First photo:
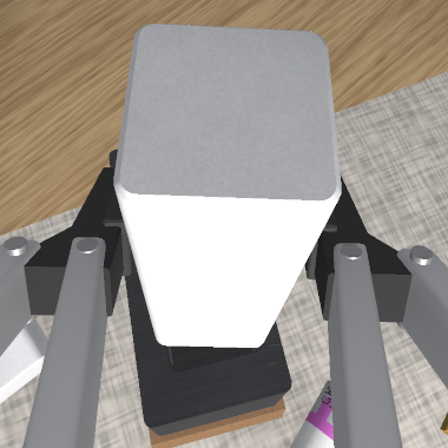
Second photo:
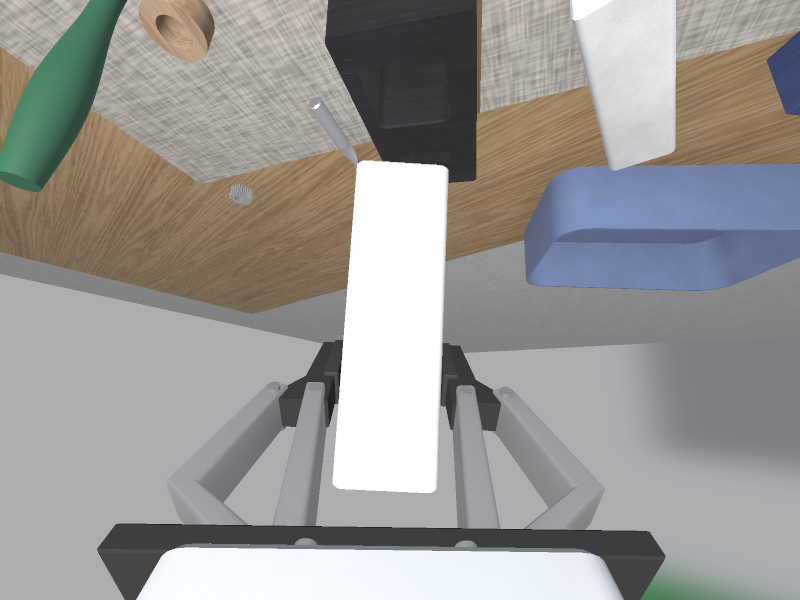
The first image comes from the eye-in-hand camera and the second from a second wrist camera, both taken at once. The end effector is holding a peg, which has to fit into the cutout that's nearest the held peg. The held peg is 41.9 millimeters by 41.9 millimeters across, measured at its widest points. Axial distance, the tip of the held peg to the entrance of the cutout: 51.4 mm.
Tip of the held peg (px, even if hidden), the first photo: [212, 290]
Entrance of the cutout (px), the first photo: [208, 311]
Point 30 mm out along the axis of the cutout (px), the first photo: [209, 295]
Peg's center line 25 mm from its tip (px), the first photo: [213, 271]
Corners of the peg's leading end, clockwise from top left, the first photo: [166, 240], [261, 243], [262, 345], [157, 342]
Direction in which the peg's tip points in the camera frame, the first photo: [-0.06, 0.55, 0.83]
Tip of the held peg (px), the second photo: [401, 184]
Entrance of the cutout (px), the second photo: [407, 97]
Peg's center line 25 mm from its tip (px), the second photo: [399, 231]
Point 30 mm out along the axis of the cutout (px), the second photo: [405, 149]
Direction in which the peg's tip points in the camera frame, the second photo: [0.05, -0.99, 0.14]
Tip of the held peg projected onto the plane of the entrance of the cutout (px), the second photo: [405, 92]
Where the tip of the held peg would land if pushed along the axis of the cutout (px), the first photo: [211, 319]
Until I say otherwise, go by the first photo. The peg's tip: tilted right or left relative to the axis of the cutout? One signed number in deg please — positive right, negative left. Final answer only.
-1
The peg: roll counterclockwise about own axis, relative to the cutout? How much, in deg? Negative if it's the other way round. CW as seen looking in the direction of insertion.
-14
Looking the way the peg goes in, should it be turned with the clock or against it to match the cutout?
Against it
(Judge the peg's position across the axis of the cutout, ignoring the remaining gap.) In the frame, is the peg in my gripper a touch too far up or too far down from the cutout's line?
down
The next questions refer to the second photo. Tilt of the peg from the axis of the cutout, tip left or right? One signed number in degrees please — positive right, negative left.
1
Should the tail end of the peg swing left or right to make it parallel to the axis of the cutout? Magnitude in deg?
1 degree right
